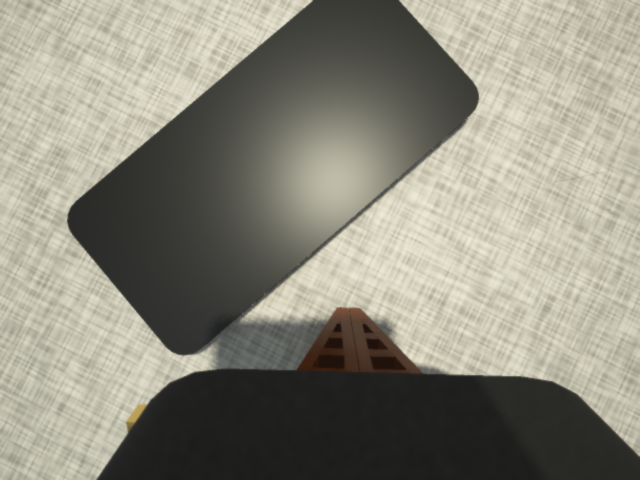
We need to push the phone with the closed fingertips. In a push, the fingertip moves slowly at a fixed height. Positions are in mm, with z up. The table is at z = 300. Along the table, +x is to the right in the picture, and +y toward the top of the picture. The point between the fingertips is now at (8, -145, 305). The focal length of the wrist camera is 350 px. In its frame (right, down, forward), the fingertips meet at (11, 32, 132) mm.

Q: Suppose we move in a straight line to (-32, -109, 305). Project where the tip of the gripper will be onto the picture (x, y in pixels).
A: (241, 227)

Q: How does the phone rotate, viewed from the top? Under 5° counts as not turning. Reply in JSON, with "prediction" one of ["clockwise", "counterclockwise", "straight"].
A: {"prediction": "clockwise"}
